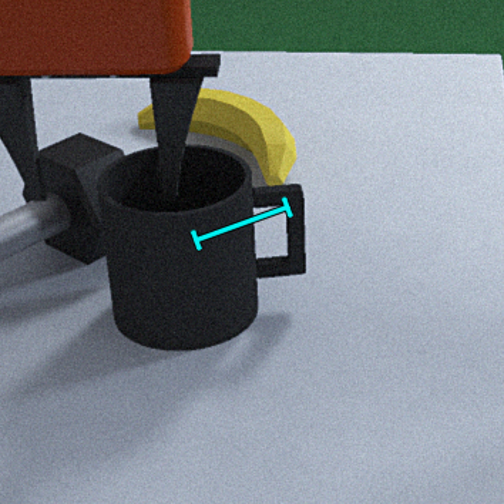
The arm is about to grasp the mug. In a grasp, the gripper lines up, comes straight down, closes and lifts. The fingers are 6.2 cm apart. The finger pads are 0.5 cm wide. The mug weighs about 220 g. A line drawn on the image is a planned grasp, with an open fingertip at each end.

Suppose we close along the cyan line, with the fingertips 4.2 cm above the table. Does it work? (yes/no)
yes
